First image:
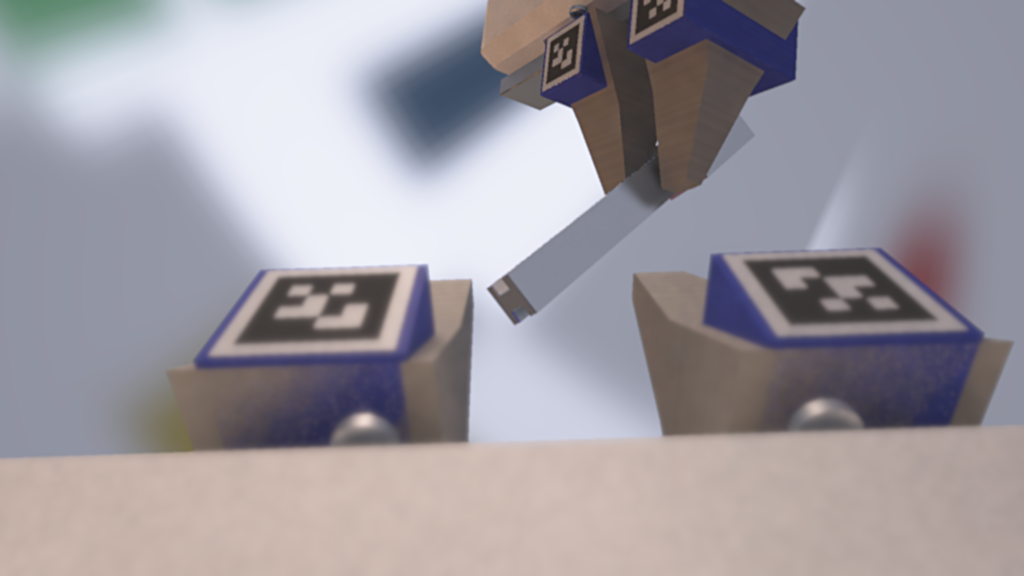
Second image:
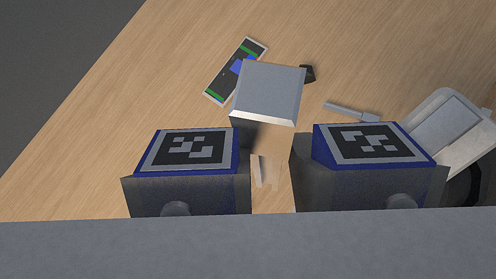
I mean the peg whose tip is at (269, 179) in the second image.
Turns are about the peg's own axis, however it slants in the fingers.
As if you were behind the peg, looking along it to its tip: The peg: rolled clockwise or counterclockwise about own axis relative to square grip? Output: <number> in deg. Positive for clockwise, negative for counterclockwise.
14

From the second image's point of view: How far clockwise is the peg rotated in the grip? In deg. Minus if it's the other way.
14

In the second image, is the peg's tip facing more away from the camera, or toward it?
Away

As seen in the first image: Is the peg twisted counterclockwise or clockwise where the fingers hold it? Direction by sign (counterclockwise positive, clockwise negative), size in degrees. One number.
14

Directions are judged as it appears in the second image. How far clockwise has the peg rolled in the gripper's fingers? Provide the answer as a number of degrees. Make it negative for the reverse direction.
14
